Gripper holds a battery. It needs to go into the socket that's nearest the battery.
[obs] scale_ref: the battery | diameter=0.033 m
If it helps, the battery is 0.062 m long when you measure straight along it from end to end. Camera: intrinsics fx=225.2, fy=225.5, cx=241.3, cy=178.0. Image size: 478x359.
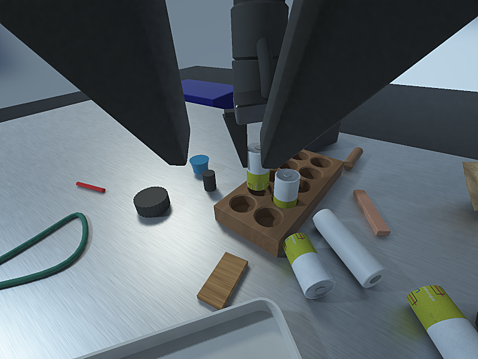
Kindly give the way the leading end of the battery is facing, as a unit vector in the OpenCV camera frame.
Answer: [0.01, 0.80, 0.59]

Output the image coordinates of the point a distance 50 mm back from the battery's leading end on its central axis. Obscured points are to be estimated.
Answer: [258, 154]

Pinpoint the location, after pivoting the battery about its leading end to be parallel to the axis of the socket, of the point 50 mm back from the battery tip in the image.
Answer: [258, 154]

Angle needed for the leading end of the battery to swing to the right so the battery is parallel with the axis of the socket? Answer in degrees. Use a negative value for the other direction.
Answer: 1.0

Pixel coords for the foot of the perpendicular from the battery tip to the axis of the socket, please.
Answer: [260, 183]

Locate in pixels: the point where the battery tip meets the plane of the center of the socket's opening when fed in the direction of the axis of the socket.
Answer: [257, 188]

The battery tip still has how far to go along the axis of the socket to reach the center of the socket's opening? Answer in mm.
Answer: 9.3 mm

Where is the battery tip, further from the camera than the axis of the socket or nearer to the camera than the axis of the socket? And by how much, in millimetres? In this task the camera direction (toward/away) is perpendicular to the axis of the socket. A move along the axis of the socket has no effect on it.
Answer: Unclear from this view: somewhere between 6.0 mm nearer and 5.0 mm further. A closer look or another angle would help.

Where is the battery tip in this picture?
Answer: [257, 183]

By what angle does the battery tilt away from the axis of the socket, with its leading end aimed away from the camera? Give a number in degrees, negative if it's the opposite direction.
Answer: 1.4

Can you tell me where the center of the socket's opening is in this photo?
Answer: [260, 188]

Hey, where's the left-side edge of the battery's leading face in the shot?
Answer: [246, 183]

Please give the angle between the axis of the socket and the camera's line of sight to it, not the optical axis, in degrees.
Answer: 52.6°

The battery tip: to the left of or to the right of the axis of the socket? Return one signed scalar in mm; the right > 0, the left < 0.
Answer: -4.3

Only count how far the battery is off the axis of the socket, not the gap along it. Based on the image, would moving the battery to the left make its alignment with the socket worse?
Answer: Yes
